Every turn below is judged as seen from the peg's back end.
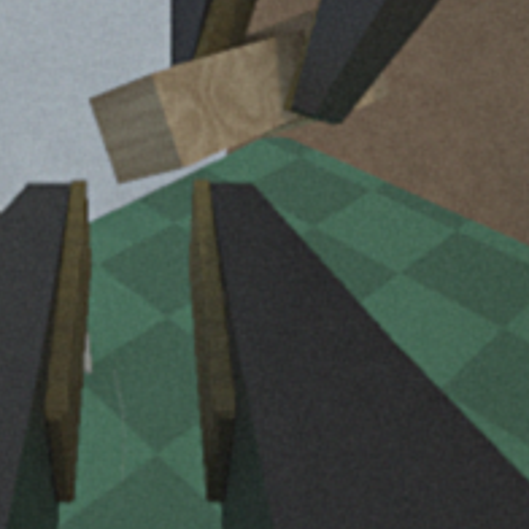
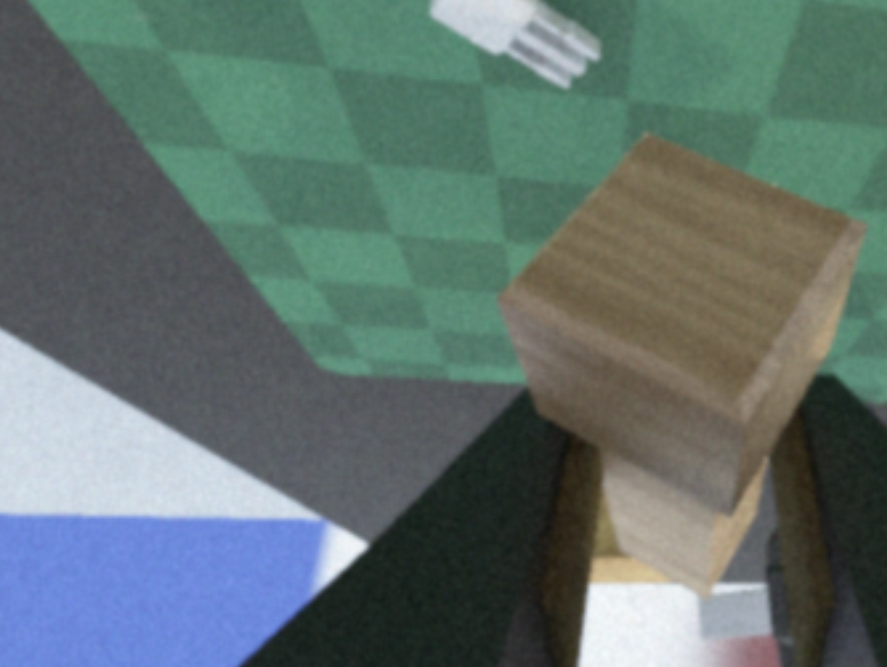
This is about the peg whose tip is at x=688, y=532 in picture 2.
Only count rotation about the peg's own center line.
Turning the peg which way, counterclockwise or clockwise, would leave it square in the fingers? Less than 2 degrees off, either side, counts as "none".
Counterclockwise
